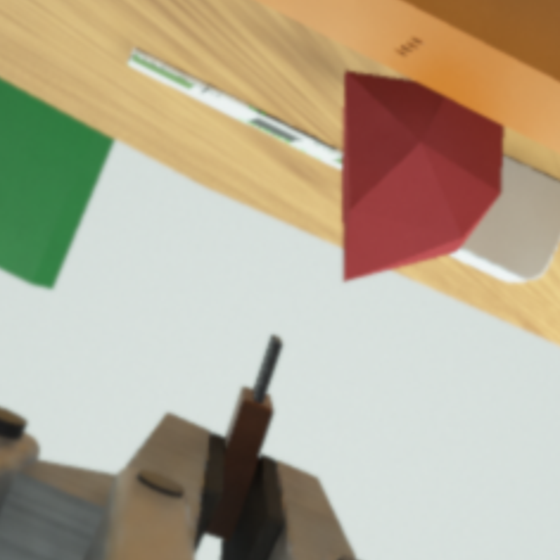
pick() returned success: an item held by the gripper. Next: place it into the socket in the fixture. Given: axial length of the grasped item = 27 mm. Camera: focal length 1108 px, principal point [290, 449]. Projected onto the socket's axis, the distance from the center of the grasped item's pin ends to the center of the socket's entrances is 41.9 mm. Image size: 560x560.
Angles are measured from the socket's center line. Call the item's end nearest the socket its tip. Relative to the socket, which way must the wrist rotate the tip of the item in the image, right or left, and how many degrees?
Right, 6 degrees

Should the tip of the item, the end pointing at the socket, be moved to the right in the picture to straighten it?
Yes

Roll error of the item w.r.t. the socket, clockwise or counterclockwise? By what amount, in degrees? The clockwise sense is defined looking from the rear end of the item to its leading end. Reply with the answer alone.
3° counterclockwise

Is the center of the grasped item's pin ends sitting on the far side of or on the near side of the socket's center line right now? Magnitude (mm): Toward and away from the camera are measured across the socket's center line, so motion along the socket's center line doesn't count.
0.8 mm to the near side
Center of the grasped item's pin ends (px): [277, 338]
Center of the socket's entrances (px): [408, 46]
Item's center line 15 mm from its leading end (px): [242, 441]
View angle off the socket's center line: 78°
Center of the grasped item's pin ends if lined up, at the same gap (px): [276, 338]
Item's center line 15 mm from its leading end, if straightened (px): [232, 437]
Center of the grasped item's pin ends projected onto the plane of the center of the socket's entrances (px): [409, 45]
